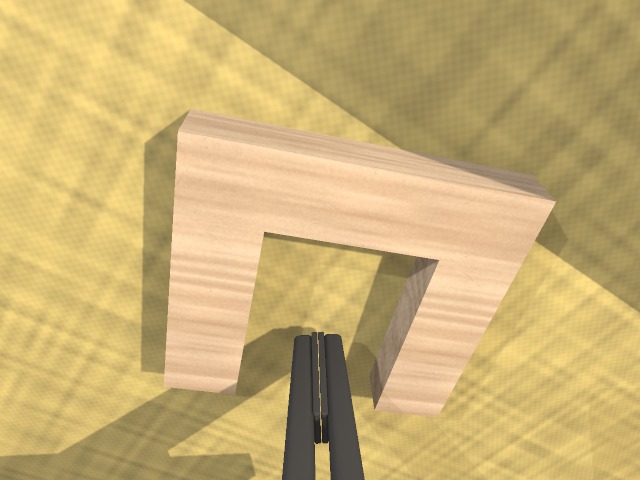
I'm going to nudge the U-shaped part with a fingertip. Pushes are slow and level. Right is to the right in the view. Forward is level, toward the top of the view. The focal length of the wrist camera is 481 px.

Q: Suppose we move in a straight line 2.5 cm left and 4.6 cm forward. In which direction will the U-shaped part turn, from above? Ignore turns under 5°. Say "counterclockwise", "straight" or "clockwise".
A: clockwise

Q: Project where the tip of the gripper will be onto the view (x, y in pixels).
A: (218, 219)

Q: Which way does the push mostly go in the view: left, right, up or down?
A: up

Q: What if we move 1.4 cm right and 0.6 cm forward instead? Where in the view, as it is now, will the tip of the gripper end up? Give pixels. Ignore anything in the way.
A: (363, 330)
